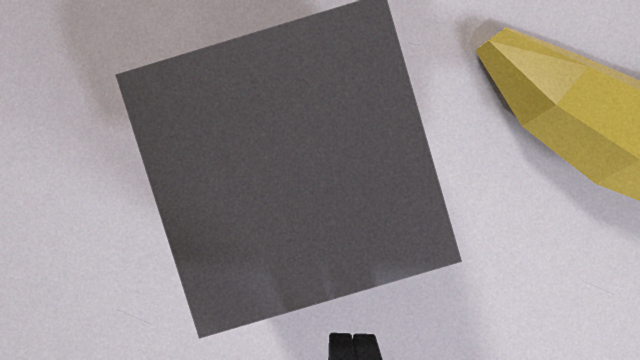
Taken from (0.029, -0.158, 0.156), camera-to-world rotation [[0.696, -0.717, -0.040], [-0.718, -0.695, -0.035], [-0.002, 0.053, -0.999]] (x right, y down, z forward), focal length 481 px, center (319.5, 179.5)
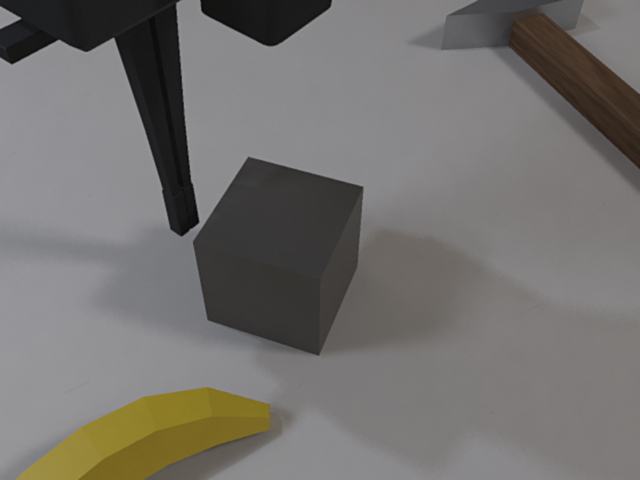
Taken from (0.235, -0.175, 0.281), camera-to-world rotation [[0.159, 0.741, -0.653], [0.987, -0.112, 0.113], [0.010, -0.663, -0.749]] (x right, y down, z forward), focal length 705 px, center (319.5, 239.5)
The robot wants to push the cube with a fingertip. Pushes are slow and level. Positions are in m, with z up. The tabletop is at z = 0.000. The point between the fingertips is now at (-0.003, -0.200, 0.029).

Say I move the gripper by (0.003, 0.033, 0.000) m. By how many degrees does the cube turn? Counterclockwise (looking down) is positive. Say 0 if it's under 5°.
-17
